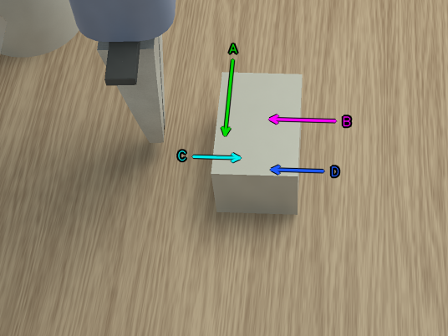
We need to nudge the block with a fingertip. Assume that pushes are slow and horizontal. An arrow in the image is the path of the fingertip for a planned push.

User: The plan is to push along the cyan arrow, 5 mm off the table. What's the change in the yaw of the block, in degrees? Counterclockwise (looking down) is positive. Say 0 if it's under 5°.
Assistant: 0
